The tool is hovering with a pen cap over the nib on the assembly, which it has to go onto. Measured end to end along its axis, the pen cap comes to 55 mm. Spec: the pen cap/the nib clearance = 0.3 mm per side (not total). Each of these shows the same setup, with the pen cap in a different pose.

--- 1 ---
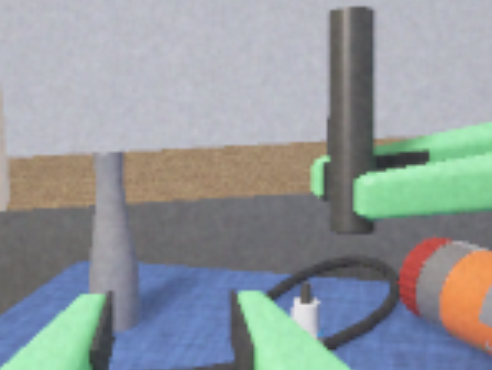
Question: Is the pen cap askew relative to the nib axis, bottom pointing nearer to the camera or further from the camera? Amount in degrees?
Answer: Nearer, 9.9 degrees

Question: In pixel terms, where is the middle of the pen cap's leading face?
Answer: (351, 232)

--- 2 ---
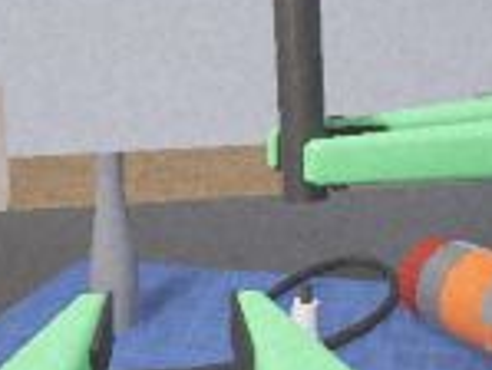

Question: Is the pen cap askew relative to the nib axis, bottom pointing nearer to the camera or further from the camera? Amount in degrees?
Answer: Nearer, 2.1 degrees

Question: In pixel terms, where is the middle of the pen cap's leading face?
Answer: (305, 199)

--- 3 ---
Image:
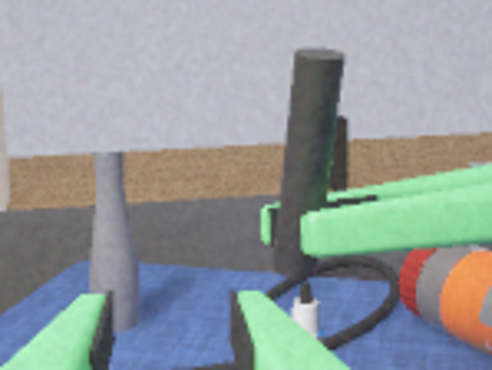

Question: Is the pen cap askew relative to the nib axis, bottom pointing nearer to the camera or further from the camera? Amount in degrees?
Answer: Further, 10.5 degrees

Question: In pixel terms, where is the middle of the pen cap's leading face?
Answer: (294, 268)

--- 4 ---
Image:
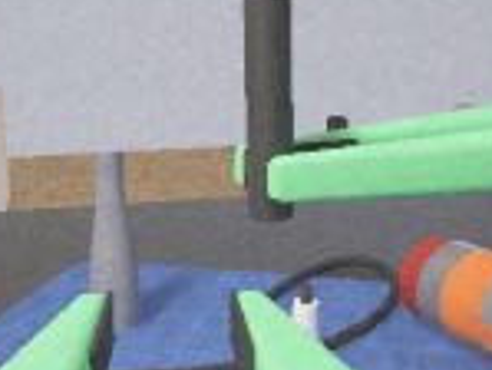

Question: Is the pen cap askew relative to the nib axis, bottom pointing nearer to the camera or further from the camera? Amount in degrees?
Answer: Further, 2.1 degrees

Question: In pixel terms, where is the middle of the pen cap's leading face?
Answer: (270, 215)

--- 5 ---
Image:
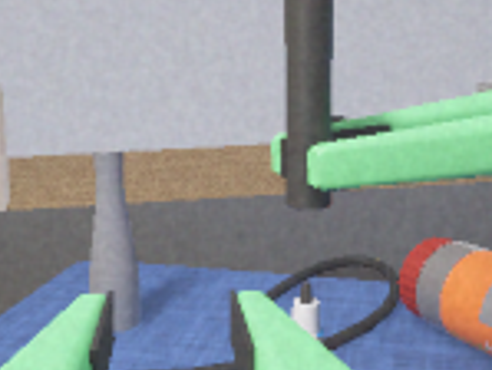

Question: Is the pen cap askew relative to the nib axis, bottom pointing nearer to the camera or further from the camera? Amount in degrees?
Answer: Further, 0.3 degrees

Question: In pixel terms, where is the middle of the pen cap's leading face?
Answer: (308, 204)

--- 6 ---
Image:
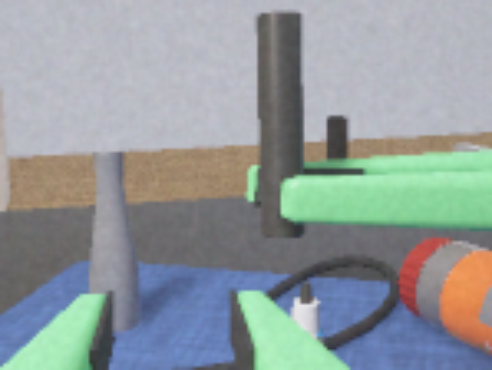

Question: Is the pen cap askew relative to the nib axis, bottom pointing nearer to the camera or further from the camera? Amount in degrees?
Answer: Nearer, 6.6 degrees

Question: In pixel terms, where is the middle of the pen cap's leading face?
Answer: (282, 234)

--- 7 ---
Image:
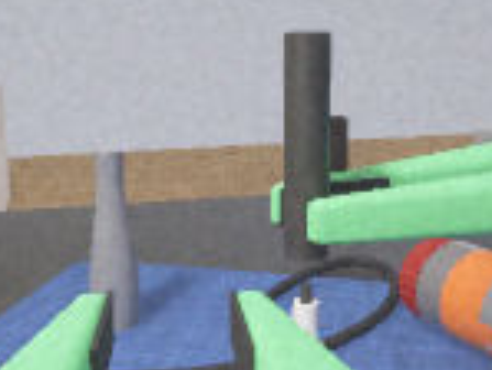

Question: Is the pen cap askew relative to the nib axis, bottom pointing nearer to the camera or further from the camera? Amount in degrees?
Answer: 0.0 degrees

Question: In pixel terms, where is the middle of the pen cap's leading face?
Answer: (306, 255)

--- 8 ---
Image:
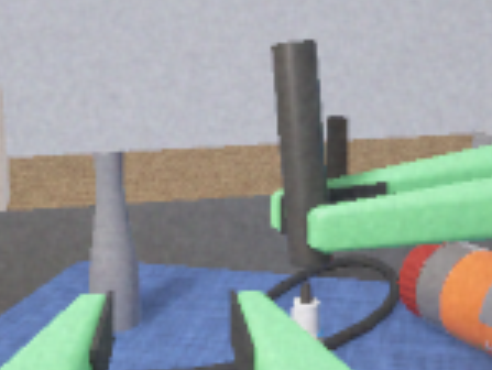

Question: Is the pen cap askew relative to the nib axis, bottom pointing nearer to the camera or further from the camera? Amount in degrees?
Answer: Nearer, 7.6 degrees

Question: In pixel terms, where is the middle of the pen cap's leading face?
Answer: (310, 263)
